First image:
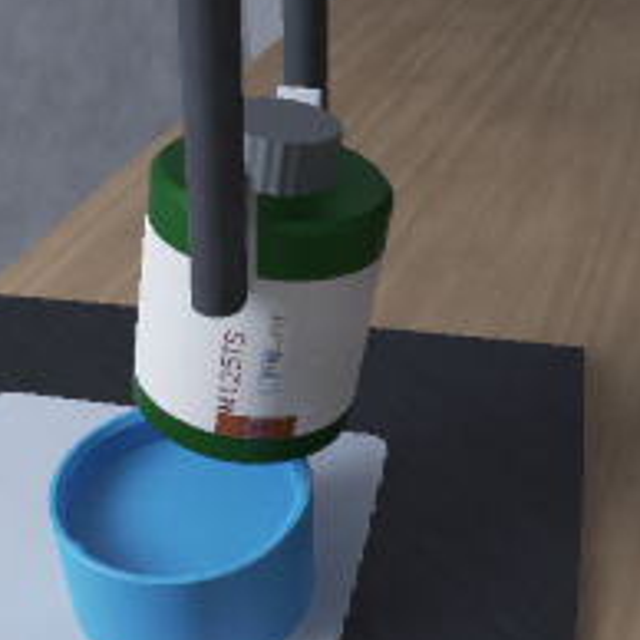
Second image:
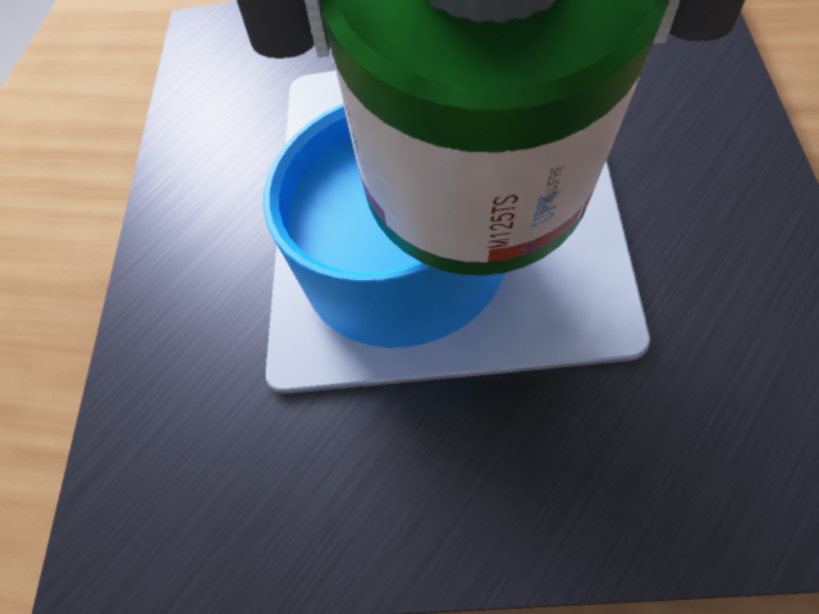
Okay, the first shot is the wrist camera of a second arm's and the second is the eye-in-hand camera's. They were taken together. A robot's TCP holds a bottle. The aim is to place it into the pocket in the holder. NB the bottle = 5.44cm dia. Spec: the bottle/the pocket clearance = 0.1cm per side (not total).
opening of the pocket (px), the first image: (178, 482)
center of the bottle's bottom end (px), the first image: (241, 400)
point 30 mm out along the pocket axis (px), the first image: (164, 384)
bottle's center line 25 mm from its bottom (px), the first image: (253, 315)
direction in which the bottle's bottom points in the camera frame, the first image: [-0.06, 0.83, 0.55]
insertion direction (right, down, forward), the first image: [0.14, 0.81, 0.57]
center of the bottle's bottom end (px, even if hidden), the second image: (476, 174)
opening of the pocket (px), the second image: (380, 177)
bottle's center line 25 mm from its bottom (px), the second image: (481, 109)
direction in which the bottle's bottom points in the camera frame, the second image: [0.06, 0.35, 0.94]
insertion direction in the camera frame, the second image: [0.16, 0.50, 0.85]
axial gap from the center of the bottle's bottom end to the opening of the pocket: 7.0 mm
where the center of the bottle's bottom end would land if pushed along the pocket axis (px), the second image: (478, 193)
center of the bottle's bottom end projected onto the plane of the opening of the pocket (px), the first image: (243, 421)
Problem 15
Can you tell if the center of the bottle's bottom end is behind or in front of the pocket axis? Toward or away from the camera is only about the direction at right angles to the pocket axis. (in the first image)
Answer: behind
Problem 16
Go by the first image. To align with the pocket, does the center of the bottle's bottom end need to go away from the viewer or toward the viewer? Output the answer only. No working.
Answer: toward
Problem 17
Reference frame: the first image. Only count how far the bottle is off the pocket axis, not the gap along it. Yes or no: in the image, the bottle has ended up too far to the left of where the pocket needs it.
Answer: No
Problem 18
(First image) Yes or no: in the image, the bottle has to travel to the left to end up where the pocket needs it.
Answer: Yes
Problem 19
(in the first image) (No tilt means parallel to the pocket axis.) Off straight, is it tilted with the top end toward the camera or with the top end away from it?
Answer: Top away
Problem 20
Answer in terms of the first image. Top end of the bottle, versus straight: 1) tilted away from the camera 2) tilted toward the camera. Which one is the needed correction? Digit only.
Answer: 2
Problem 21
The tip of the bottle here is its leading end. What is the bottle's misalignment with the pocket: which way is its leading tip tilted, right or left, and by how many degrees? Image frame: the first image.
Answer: Left, 11.1 degrees
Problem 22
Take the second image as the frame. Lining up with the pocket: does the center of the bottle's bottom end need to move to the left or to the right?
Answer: left
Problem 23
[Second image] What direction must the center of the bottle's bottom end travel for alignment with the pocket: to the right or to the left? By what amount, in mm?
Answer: left, 23.6 mm
